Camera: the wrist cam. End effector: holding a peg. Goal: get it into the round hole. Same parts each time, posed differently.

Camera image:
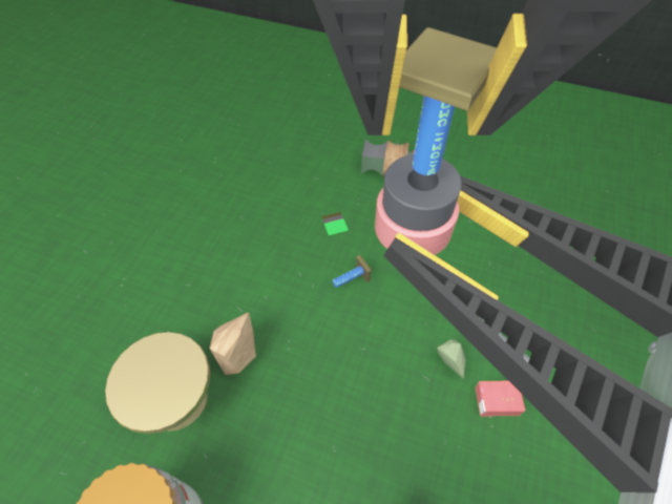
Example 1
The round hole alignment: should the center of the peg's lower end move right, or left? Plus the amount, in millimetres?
0 mm

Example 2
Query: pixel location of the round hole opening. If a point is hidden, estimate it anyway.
(423,179)

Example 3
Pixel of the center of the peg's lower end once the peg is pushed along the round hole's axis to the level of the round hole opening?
(423,180)

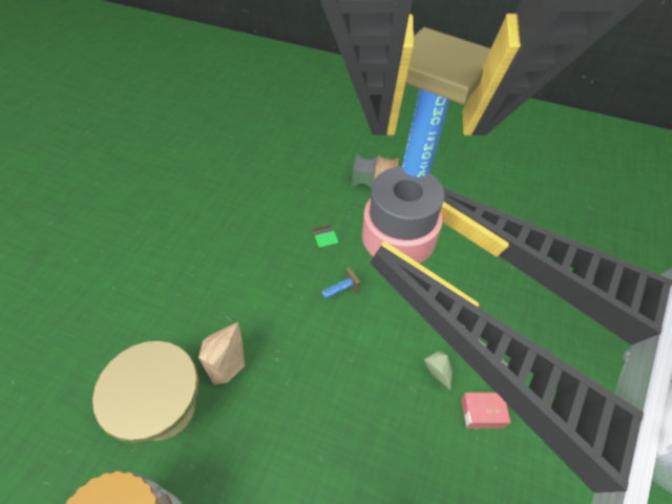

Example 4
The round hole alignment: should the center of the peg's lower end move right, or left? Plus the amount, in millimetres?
1 mm left

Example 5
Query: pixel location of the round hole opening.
(408,190)

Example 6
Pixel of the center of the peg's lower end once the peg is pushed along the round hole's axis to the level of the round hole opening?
(409,199)

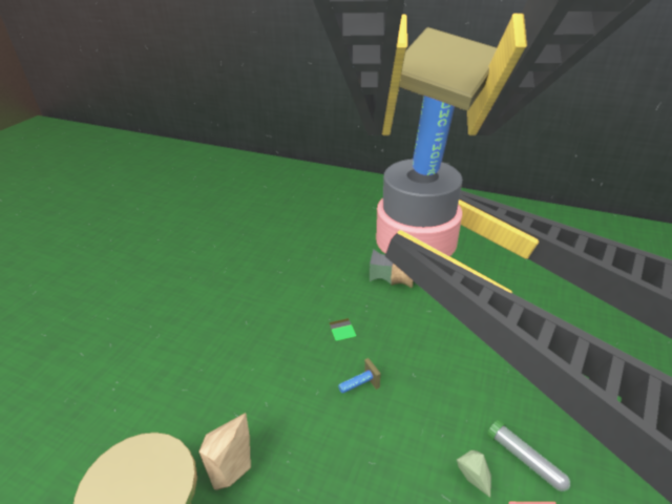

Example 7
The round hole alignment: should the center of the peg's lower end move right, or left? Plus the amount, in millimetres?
1 mm left

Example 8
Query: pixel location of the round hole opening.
(422,175)

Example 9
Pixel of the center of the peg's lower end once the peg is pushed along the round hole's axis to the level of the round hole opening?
(424,178)
